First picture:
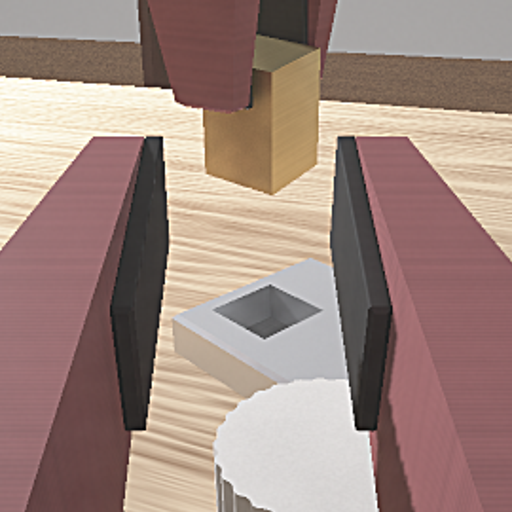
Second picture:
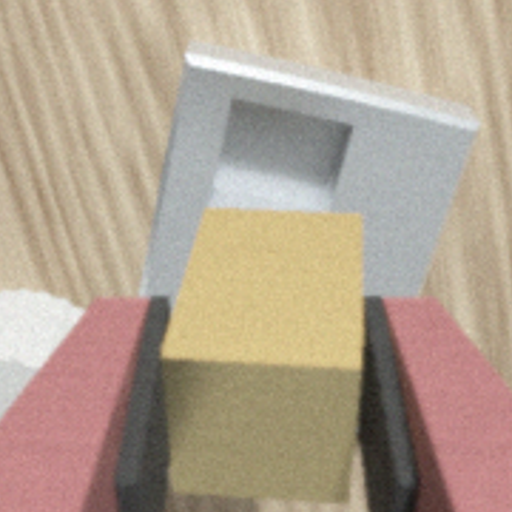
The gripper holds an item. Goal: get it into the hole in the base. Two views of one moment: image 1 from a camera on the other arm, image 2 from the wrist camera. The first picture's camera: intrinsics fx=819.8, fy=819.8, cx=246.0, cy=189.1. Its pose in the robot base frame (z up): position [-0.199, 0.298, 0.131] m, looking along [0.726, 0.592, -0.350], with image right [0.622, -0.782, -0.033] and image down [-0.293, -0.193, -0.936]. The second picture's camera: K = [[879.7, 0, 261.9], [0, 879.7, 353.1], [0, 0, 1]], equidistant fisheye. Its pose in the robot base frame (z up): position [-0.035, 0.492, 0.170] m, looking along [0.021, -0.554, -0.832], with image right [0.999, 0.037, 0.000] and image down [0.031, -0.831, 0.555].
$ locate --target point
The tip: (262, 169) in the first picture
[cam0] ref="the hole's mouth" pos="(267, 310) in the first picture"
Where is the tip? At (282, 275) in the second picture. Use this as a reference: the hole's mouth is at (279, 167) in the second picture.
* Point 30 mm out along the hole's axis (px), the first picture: (264, 216)
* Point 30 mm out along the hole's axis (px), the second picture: (282, 235)
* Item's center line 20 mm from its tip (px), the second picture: (270, 361)
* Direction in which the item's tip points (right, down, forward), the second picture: [0.10, -0.63, 0.77]
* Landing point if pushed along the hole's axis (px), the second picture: (278, 166)
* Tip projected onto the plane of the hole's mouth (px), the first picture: (266, 310)
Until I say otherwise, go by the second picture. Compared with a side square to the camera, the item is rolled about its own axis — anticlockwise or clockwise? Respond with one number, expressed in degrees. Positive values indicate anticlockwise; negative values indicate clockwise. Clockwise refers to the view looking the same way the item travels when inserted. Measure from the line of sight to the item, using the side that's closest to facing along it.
6
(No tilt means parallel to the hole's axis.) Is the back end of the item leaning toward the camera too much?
No
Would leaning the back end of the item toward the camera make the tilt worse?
No
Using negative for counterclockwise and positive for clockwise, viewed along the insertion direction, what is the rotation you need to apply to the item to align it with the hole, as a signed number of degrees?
+13°
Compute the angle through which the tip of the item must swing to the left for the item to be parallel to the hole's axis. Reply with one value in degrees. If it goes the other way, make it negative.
6
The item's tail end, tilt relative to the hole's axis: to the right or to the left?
Left
